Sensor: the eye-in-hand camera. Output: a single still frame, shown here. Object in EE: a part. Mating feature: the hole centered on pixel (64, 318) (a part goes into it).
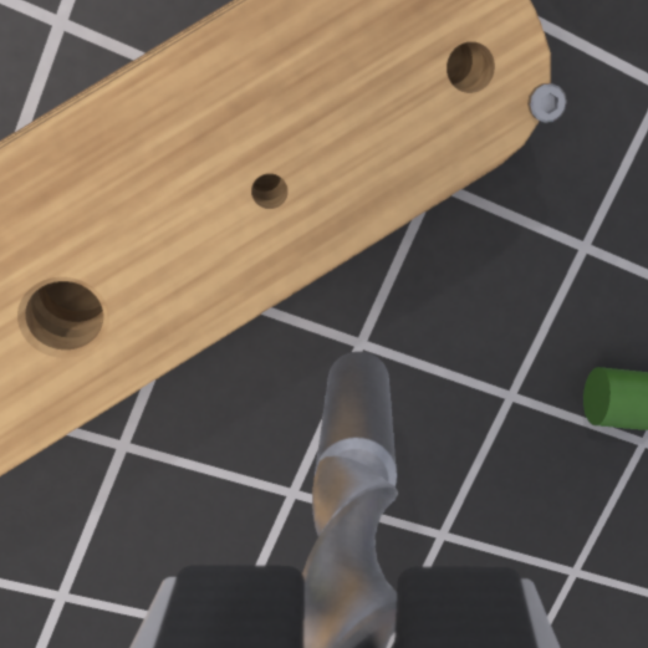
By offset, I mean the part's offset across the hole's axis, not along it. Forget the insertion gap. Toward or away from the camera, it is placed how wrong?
Too far away from the camera

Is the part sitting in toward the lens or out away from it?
out

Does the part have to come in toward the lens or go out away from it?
in

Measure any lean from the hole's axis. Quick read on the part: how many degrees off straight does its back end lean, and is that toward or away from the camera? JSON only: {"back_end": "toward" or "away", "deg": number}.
{"back_end": "toward", "deg": 6.7}

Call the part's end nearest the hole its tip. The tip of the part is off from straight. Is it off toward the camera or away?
away

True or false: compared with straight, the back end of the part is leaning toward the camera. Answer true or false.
true

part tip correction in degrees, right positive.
-9.6

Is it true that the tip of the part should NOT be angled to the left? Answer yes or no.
no

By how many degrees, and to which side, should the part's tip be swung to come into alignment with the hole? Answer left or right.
9.6 degrees, left

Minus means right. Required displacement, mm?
48.6 mm

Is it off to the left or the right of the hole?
right
